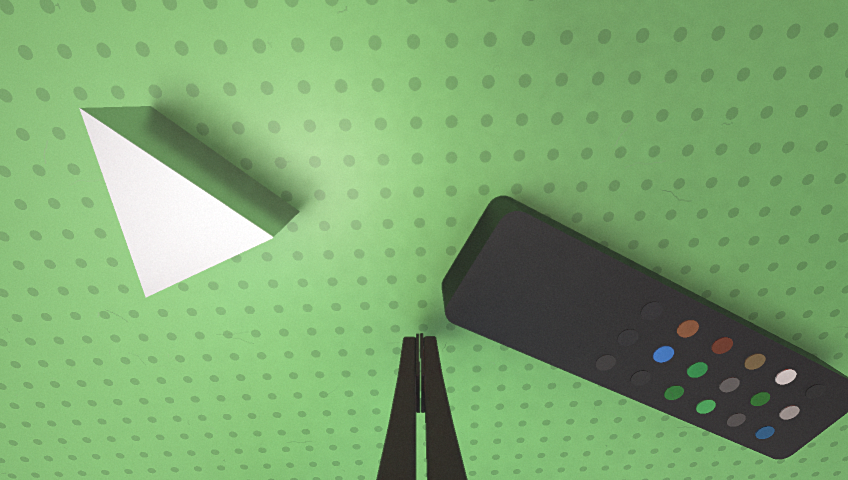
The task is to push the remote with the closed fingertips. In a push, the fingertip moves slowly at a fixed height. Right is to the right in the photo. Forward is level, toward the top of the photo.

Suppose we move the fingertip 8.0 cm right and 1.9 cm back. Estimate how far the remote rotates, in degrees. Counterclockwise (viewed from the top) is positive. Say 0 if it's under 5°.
0
